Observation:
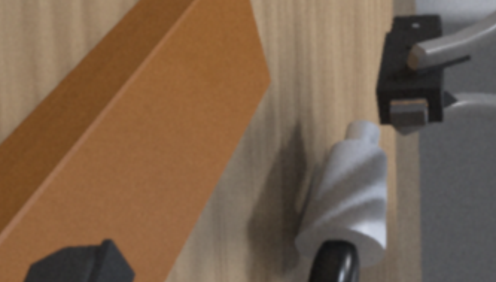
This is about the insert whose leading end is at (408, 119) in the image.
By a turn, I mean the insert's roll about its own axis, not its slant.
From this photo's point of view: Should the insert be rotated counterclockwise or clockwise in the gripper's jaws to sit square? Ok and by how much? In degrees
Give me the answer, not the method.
17° clockwise
